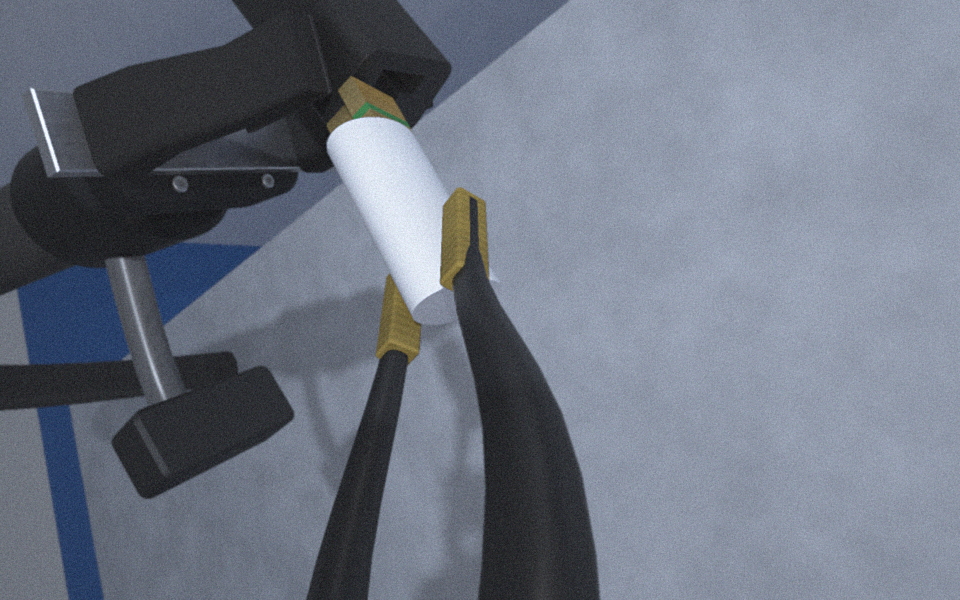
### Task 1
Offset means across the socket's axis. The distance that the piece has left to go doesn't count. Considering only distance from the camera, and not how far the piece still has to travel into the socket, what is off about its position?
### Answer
It is too close to the camera

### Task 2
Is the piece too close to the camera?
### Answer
Yes.

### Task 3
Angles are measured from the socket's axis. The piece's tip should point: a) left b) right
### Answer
a

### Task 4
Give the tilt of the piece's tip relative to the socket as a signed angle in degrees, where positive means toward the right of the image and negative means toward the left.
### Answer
+7°

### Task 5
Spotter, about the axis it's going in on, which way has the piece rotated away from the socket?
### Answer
Clockwise

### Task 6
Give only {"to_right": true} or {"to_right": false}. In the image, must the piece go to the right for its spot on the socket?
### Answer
{"to_right": true}

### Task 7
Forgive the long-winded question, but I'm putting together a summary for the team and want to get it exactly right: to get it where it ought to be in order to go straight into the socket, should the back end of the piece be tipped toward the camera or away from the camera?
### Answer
Away
